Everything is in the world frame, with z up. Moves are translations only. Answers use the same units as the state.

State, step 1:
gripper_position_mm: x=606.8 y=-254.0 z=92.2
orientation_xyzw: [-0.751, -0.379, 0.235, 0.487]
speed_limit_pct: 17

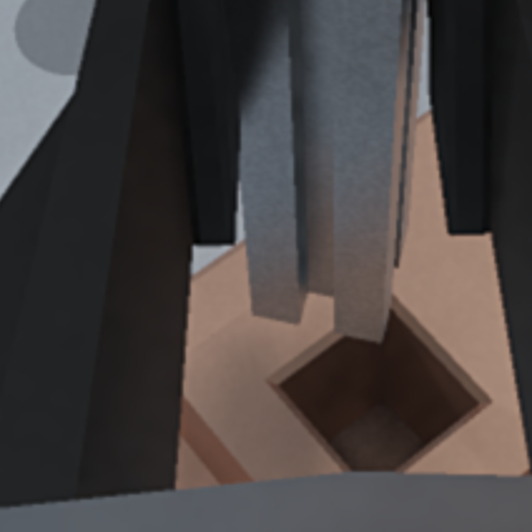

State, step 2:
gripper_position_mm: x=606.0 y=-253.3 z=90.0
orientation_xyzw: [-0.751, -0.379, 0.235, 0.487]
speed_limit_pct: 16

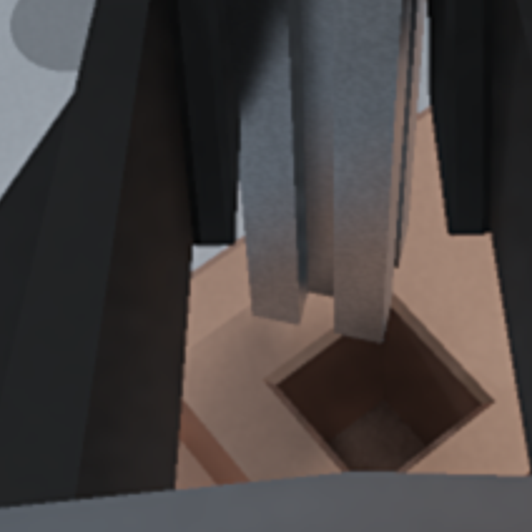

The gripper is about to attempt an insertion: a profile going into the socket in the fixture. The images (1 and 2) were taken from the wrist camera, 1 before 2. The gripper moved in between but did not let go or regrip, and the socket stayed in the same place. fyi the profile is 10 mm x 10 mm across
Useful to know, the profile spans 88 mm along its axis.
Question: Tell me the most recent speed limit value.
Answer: 16%
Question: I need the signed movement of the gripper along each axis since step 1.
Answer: x=-0.8 y=0.7 z=-2.2
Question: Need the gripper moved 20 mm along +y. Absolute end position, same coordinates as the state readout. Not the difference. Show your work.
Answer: Now at x=606.0 y=-253.3 z=90.0
Move by x=0.0 y=20.0 z=0.0
x: 606.0 + 0.0 = 606.0
y: -253.3 + 20.0 = -233.3
z: 90.0 + 0.0 = 90.0
=> x=606.0 y=-233.3 z=90.0
